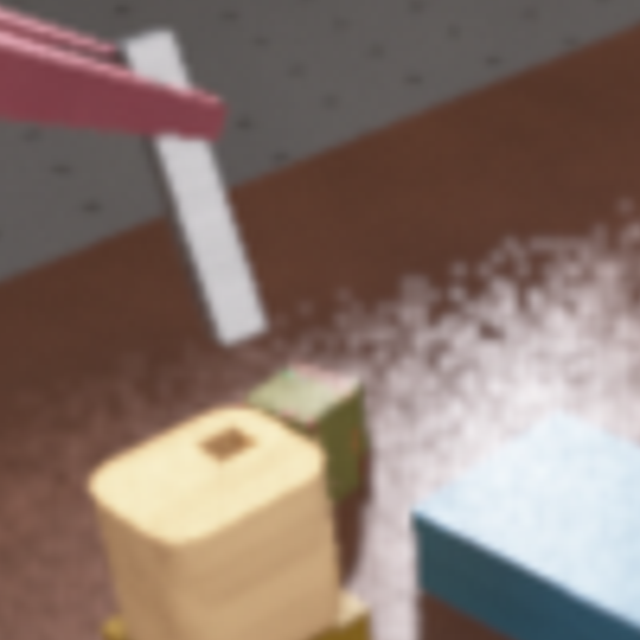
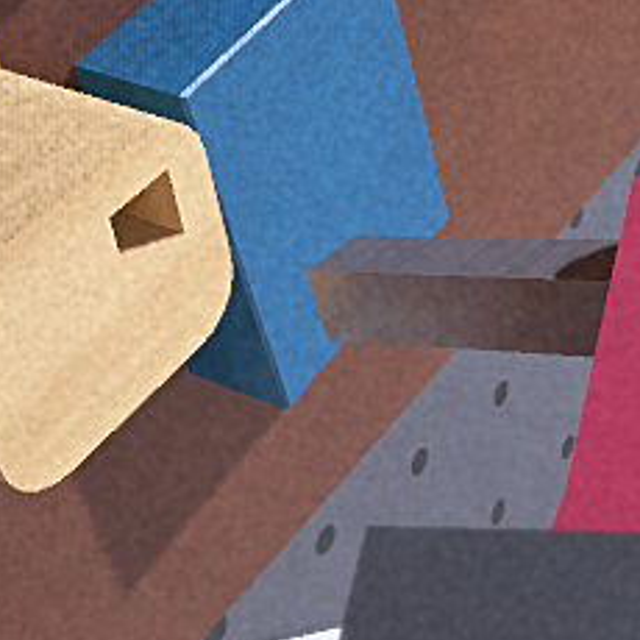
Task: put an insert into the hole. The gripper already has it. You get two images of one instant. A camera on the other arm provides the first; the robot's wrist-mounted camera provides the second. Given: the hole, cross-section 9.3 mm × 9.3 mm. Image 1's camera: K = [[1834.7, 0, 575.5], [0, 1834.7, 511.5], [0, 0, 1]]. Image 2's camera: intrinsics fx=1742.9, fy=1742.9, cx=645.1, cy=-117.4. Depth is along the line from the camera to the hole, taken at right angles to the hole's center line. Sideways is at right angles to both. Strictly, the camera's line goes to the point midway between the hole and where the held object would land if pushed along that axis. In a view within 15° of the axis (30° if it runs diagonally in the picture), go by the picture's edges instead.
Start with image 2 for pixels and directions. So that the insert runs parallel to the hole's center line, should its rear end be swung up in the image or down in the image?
down
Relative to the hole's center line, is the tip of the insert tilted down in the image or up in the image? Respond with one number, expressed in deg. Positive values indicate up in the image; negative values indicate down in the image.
-11
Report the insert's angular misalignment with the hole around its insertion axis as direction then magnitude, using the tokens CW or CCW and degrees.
CW 9
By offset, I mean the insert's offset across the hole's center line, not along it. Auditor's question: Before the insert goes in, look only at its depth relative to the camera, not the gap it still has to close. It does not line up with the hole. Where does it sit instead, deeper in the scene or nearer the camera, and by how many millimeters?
Deeper in the scene, 5.1 mm
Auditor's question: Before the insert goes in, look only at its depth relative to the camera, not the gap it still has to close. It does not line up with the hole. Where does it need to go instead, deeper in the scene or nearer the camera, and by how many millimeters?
Nearer the camera, 5.1 mm
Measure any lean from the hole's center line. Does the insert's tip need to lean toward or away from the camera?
It needs to lean toward the camera.
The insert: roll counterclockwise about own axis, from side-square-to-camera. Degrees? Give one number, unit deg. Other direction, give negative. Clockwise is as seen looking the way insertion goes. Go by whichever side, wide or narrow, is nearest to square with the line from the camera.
30
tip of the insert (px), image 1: (236, 332)
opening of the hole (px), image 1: (227, 443)
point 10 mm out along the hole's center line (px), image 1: (219, 398)
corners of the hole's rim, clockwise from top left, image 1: (192, 444), (232, 424), (262, 443), (221, 464)
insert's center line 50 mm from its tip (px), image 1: (145, 55)
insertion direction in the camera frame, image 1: [0.04, 0.81, 0.59]
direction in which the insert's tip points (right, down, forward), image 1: [0.23, 0.89, 0.39]
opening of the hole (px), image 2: (148, 225)
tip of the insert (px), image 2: (342, 287)
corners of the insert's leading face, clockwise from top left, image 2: (305, 270), (356, 235), (377, 302), (327, 340)
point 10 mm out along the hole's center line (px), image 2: (215, 248)
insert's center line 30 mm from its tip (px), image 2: (560, 295)
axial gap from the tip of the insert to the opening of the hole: 23.9 mm
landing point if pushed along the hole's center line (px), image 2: (176, 230)
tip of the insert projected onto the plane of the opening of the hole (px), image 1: (254, 443)
